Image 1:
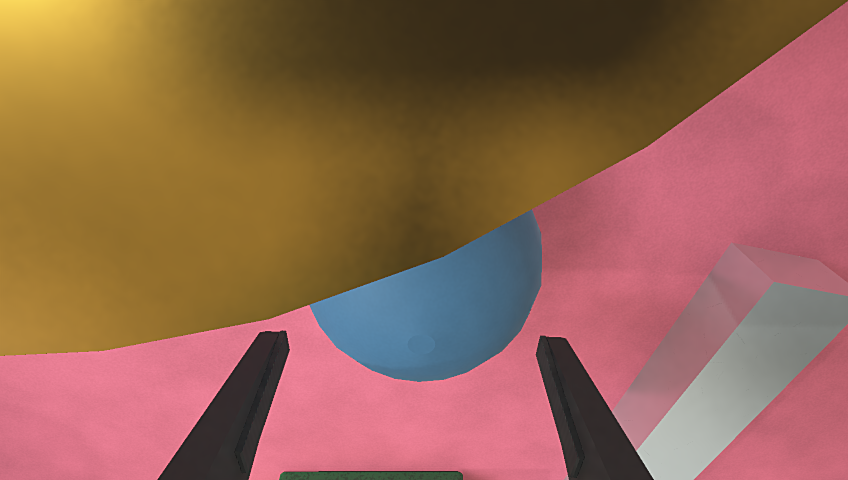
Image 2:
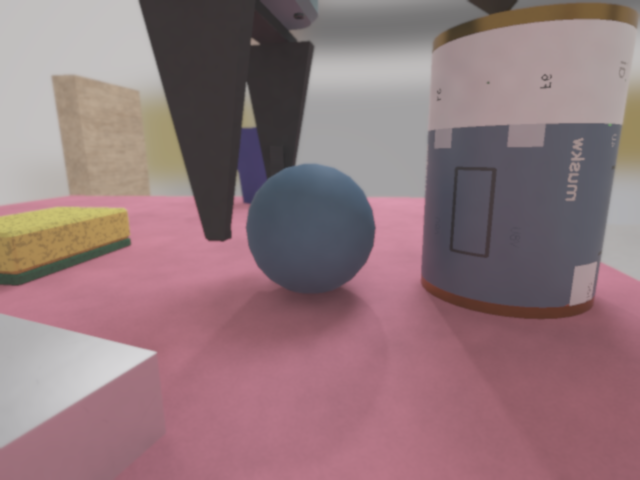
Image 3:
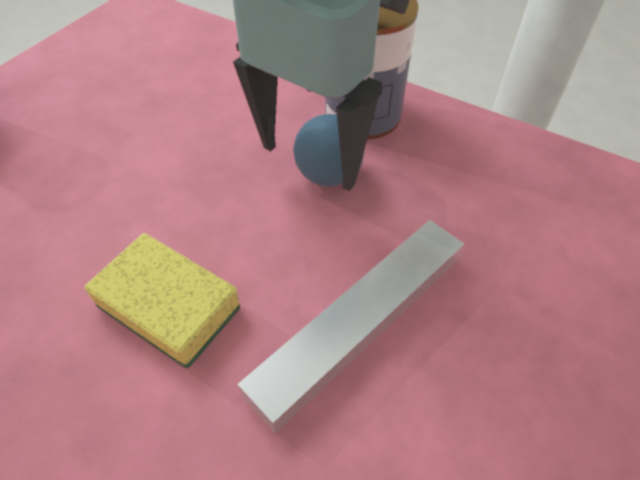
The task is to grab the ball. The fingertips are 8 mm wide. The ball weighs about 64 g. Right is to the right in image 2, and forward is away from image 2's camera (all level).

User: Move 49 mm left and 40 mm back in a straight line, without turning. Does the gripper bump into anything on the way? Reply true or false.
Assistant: false
